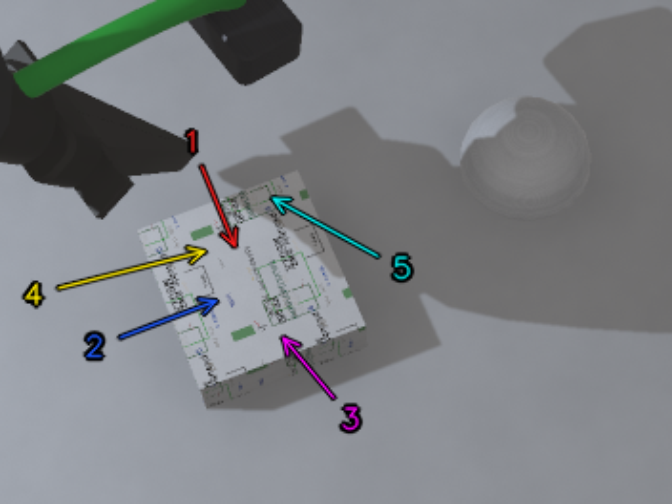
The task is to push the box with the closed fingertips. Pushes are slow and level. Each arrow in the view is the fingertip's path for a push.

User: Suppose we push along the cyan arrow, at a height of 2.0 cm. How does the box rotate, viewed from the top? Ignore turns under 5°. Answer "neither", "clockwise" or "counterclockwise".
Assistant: counterclockwise
